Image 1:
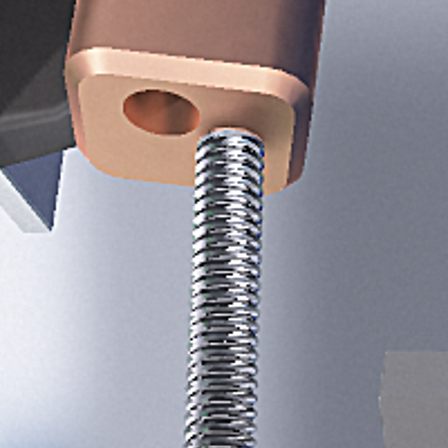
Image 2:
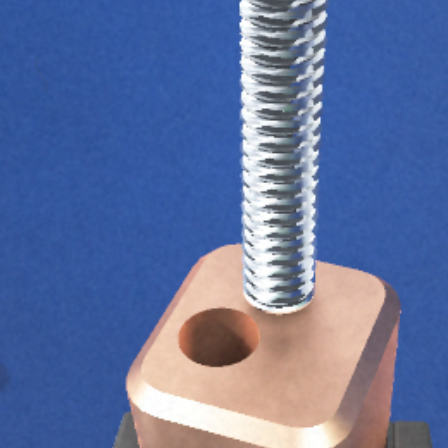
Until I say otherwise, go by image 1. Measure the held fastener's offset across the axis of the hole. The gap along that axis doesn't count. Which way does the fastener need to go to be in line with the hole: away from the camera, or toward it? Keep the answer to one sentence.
It needs to go toward the camera.
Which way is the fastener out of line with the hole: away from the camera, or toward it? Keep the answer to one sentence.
It is out of line away from the camera.
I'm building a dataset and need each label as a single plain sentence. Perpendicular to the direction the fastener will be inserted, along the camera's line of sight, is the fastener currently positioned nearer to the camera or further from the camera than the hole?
It is positioned further from the camera.
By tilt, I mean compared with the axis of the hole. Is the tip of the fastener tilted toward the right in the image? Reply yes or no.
no
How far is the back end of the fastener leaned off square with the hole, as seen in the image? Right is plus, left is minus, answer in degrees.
5°
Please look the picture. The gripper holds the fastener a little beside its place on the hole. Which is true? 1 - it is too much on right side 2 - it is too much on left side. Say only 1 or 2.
1
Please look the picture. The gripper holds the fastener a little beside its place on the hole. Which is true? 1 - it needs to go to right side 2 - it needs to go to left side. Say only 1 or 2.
2
